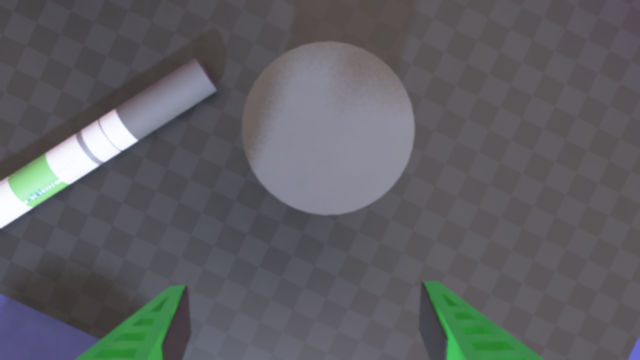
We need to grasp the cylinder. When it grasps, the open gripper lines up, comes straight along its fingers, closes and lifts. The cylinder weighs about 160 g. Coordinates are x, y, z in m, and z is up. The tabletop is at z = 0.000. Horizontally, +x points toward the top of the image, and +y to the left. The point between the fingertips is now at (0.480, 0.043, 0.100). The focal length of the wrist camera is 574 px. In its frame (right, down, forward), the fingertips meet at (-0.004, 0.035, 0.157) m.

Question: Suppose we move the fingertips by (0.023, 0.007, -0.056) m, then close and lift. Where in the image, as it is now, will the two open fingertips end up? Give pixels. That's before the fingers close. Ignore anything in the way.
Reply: (200, 209) and (370, 207)

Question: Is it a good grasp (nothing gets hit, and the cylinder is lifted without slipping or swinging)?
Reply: No.

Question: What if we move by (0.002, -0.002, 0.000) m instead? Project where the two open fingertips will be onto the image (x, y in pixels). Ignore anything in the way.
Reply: (196, 301) and (426, 297)

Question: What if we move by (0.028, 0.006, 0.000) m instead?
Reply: (165, 208) and (397, 205)

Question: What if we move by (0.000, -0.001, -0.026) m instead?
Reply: (208, 288) and (405, 284)

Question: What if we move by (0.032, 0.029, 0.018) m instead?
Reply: (51, 197) and (316, 193)

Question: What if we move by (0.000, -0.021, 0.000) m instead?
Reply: (267, 309) and (495, 304)
